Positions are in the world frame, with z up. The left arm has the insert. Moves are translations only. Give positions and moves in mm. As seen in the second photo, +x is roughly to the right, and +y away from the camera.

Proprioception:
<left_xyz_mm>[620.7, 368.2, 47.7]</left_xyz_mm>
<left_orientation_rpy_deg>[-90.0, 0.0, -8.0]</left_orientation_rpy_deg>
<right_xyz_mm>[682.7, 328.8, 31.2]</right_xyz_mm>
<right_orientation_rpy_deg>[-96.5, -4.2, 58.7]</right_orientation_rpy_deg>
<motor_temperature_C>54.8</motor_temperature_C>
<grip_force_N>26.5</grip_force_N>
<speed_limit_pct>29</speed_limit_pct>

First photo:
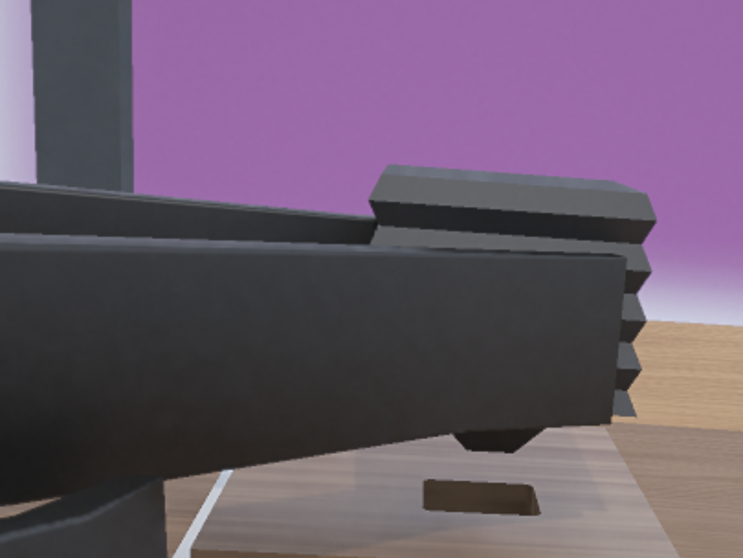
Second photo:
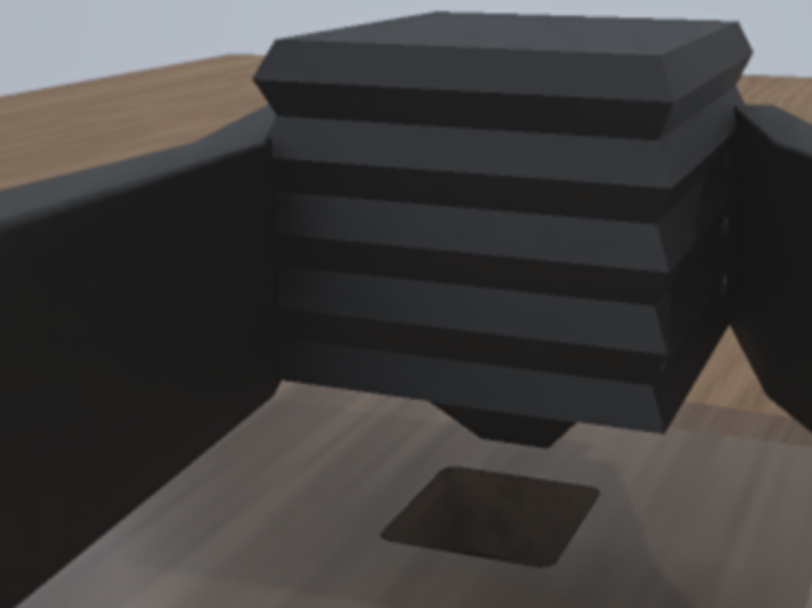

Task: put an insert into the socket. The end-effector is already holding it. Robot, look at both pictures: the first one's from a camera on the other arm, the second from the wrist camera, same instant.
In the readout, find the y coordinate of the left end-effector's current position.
368.2

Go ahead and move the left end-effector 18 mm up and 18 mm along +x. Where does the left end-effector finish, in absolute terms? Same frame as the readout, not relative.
[638.7, 368.2, 65.7]
